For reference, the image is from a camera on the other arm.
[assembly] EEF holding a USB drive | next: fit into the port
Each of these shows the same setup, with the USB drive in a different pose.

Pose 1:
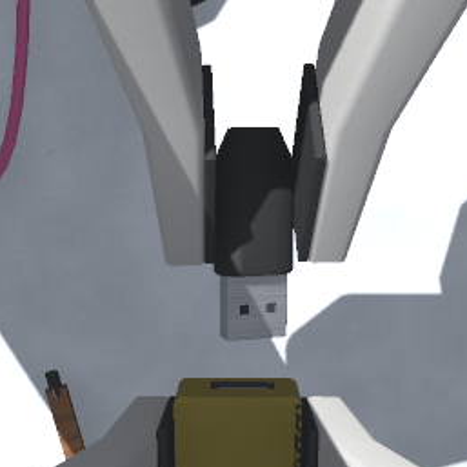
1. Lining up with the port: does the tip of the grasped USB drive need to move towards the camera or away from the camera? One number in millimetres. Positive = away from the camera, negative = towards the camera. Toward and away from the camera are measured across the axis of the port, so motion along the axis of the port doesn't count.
-2
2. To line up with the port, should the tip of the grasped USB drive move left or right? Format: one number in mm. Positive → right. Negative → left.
-2
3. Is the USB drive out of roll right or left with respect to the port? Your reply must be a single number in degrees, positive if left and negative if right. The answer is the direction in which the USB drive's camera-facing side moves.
-20
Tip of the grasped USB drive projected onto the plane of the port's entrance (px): (252, 383)
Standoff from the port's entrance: 9 mm

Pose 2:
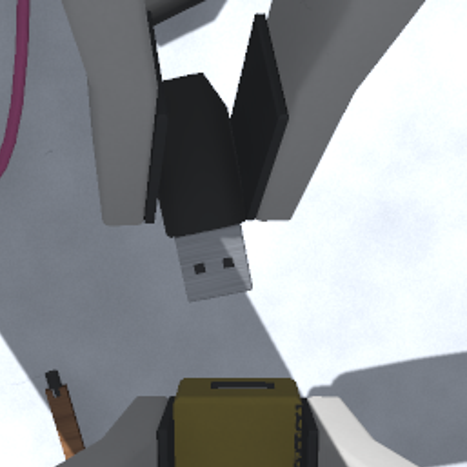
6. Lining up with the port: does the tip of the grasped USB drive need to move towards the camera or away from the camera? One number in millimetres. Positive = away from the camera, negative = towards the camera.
0
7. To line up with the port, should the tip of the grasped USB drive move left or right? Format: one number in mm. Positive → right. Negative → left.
4
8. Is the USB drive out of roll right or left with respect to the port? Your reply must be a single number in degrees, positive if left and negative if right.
1
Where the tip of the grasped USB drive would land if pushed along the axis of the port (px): (221, 385)
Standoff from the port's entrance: 17 mm

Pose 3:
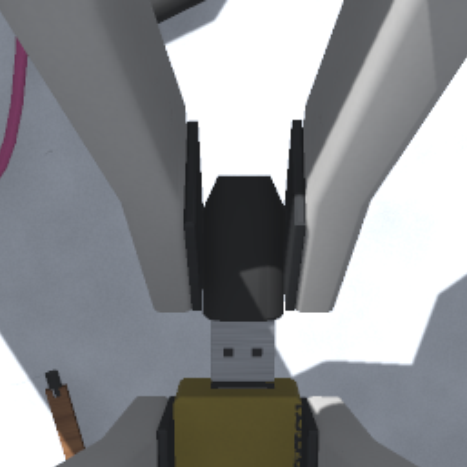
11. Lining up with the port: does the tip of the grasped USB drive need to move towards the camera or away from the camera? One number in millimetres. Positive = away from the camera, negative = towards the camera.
0
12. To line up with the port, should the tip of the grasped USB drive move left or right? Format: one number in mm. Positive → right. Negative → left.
0
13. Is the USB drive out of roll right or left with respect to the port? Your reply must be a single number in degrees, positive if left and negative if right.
0
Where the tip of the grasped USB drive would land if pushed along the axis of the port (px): (242, 385)
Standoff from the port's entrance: 1 mm

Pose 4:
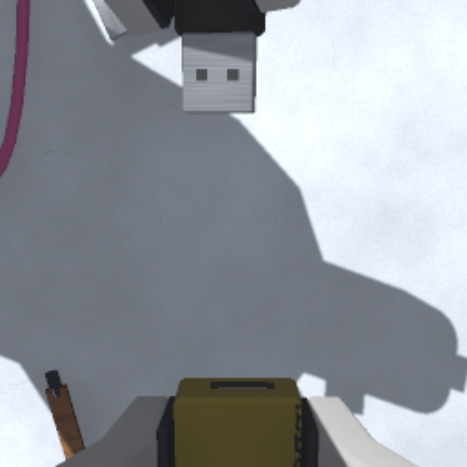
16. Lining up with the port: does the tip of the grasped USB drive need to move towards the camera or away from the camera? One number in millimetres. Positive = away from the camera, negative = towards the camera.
0
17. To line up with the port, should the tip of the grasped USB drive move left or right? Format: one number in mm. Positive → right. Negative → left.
4
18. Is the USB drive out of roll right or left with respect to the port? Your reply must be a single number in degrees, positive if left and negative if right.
8
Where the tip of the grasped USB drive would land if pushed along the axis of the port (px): (219, 385)
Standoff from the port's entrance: 48 mm

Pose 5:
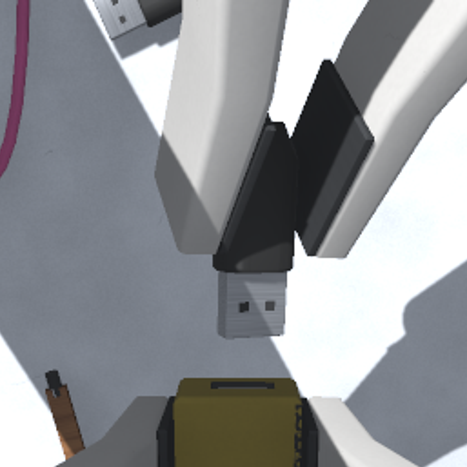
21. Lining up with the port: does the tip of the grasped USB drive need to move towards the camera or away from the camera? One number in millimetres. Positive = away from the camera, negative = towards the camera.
1
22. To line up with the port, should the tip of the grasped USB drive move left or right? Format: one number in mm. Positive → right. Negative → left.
-1
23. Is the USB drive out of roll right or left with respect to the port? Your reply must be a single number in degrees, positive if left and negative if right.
-24
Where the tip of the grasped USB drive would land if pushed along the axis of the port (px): (250, 386)
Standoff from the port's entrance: 10 mm

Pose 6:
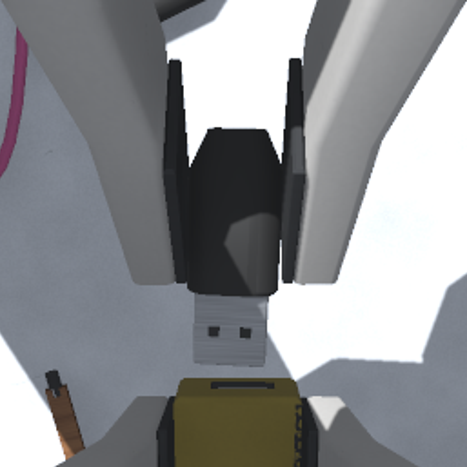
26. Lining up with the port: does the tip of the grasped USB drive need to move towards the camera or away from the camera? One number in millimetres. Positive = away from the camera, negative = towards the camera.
15
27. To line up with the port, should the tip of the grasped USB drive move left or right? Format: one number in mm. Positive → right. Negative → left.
2
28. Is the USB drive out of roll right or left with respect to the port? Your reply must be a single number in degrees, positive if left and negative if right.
5
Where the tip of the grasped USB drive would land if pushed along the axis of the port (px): (229, 409)
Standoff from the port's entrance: 8 mm

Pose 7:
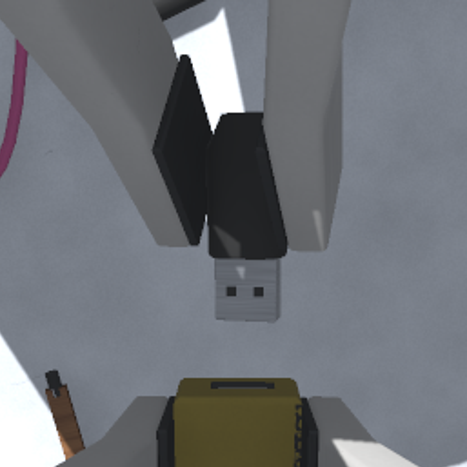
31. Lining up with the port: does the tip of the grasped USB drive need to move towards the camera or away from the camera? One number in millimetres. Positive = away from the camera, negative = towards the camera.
-6
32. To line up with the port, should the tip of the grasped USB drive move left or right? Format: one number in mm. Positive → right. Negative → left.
-1
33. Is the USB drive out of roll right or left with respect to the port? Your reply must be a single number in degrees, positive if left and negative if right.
16
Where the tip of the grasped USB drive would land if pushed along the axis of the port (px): (247, 377)
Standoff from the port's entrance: 12 mm

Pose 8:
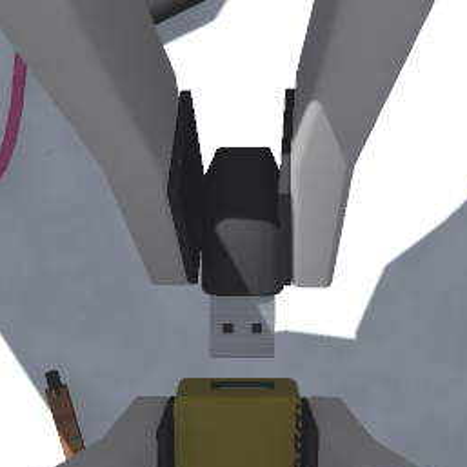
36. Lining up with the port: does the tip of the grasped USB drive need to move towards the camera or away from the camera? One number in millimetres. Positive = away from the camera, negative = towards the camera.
0
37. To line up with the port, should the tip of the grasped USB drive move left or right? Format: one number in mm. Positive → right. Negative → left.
0
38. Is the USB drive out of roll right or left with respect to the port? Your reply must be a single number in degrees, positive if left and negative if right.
0
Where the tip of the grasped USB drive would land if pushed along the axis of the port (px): (241, 385)
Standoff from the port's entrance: 6 mm
